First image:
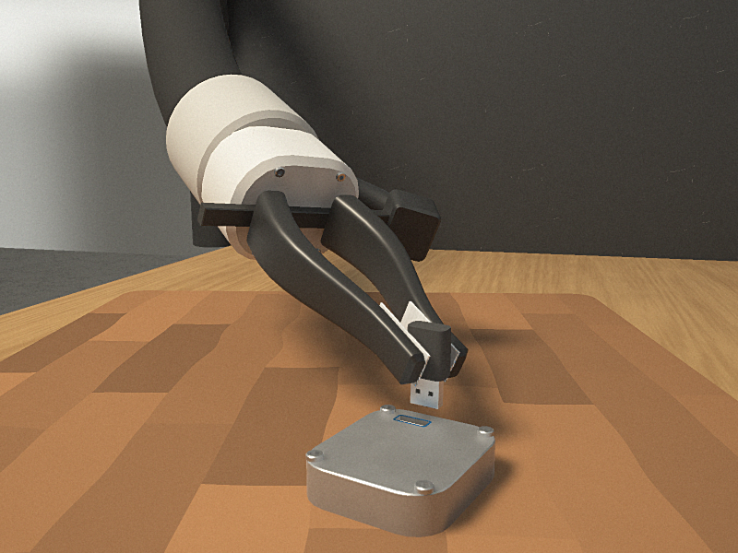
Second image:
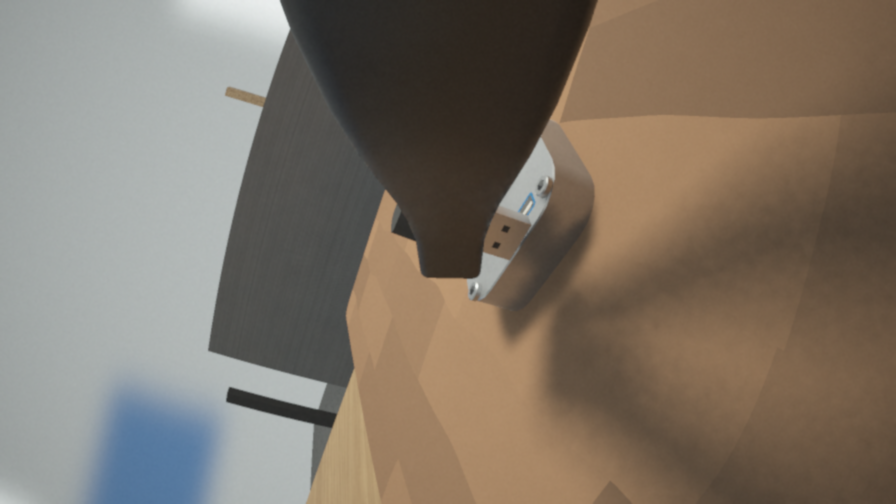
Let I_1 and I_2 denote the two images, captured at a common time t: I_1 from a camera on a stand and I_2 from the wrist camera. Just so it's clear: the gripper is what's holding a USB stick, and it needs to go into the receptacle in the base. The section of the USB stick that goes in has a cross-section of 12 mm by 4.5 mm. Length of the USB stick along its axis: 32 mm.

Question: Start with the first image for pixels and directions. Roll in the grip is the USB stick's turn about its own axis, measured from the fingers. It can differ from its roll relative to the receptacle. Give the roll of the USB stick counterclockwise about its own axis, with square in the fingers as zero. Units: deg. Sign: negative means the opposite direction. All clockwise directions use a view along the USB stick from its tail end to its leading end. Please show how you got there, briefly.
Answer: Across its leading end, its midline runs from (412, 401) to (440, 407)
Square in the fingers, that would run from (416, 399) to (436, 409)
So it's rolled about 25° counterclockwise
Final answer: 25

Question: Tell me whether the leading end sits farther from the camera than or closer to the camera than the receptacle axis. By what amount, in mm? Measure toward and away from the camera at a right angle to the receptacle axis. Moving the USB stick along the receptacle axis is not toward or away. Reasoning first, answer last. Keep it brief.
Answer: The first image: leading end at (426, 404), receptacle at (412, 420)
The second image: leading end at (519, 238), receptacle at (521, 216)
Let g be the gap along the axis, d the offset away from the first image's camera, and s the offset to the right in the first image
s ≈ 5.2 mm
In the first image it looks 6.3 mm out along the axis: 0.92 g + 0.38 d = 6.3
In the second image it looks -1.5 mm out along the axis: 0.91 g - 0.42 d + 0.01 s = -1.5
Solving: g = 2.8 mm, d = 9.8 mm
Final answer: farther, 9.8 mm

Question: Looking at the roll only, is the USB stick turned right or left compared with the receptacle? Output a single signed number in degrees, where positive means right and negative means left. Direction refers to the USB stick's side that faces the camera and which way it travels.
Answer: 2

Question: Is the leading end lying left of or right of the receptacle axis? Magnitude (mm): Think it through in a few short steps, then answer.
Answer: Leading end at (426, 404), receptacle at (412, 420)
Gap along the axis ≈ 2.8 mm
Pushed straight in, it lands at (426, 411)
Its miss has a component of 13.8 px right
Scale that way ≈ 2.64 px/mm
Offset = 13.8 / 2.64 = 5.2 mm
Final answer: right, 5.2 mm
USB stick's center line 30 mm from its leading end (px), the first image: (429, 330)
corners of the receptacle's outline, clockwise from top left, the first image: (394, 419), (400, 415), (429, 422), (424, 426)
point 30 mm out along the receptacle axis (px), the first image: (413, 343)
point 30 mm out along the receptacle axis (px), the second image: (420, 179)
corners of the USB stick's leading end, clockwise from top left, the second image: (528, 215), (532, 225), (510, 261), (507, 250)
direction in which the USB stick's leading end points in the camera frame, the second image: [0.92, 0.27, 0.28]
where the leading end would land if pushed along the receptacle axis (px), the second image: (528, 241)

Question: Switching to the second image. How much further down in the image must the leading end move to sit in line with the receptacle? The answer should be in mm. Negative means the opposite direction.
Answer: -5.7

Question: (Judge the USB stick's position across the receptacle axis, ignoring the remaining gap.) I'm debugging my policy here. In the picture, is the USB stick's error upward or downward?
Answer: Downward

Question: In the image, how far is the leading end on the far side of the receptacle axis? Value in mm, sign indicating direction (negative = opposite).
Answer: -9.5

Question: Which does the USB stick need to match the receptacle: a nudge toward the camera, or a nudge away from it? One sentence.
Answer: It needs a nudge away from the camera.
